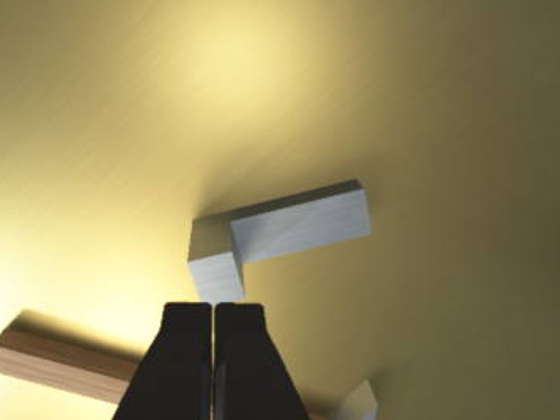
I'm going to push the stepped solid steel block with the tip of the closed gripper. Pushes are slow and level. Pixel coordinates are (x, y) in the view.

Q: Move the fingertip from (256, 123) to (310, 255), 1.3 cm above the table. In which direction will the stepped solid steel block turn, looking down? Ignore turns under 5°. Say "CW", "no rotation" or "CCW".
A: CW

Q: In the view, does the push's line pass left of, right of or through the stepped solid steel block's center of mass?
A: Right of it

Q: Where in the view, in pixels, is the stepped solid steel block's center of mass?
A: (259, 238)

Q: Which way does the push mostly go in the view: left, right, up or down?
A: down
